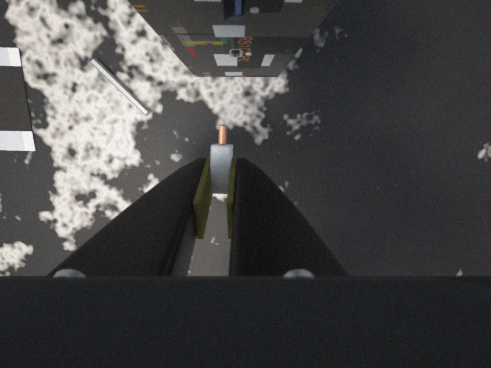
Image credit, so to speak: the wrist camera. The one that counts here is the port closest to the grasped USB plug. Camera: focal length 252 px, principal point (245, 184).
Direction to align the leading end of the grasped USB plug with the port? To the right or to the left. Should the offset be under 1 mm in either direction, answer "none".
Right
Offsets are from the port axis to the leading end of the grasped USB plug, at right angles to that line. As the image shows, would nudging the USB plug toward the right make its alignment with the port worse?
No
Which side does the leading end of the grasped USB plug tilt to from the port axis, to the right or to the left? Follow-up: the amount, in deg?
Right, 3 degrees
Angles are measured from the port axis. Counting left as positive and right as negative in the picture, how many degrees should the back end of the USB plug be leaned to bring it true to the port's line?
-3°
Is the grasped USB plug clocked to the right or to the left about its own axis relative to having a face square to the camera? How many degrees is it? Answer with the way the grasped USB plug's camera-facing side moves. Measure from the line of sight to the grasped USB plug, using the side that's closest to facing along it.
Left, 5 degrees
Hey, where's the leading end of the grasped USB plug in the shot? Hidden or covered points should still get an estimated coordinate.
(223, 125)
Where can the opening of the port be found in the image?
(236, 53)
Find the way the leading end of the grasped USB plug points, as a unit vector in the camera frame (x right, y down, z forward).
[0.05, -0.98, -0.19]
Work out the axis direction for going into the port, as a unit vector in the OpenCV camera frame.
[0.00, -0.97, -0.22]
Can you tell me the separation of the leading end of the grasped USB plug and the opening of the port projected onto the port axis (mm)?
24.7 mm
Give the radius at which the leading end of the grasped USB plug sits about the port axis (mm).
5.0 mm
